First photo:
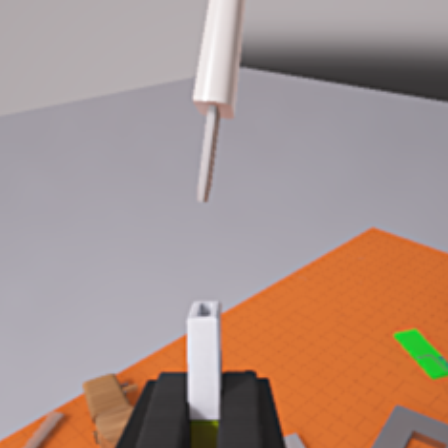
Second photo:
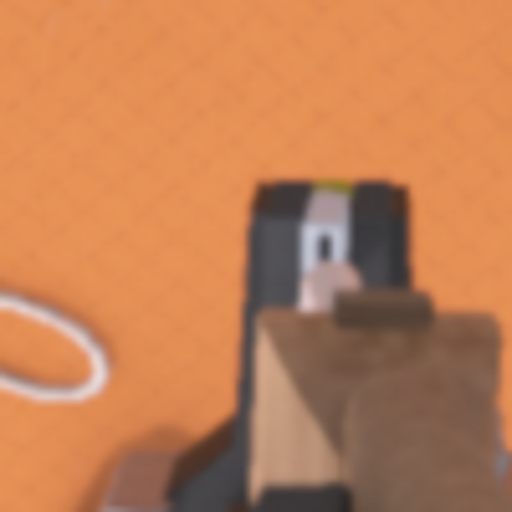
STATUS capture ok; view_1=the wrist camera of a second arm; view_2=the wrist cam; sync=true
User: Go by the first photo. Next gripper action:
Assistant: Swing the held part's back end 8° to the left and 3° toward the viewer, pivoting on its tip. Move the held part 1.3 mm toward the viewer. Then guide it straight in.
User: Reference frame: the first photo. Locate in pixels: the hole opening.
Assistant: (204, 309)
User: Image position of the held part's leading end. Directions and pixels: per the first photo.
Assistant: (203, 201)
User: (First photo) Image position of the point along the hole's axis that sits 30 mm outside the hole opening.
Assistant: (200, 107)
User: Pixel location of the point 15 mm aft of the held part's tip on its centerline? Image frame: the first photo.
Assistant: (215, 102)
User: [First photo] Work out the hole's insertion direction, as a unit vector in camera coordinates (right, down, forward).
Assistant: [0.01, 0.99, 0.10]
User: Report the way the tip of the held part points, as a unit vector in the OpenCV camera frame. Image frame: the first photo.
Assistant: [-0.13, 0.99, 0.04]
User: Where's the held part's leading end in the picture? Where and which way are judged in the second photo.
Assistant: (315, 302)
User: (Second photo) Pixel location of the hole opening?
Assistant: (323, 271)
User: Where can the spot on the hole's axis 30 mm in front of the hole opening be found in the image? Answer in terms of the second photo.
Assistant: (307, 359)
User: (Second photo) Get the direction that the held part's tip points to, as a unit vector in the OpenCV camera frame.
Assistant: [-0.25, -0.12, 0.96]
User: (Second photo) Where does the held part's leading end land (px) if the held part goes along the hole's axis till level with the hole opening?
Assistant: (323, 259)
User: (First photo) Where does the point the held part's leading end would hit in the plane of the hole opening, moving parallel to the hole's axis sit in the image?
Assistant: (205, 307)
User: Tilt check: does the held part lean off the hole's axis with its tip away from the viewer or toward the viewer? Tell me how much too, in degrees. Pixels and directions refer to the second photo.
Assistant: 4° away
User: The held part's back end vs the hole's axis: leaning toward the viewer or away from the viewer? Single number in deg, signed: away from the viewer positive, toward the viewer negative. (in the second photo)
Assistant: -4
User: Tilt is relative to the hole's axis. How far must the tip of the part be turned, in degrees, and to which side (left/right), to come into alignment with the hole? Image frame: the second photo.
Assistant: 8 degrees, right
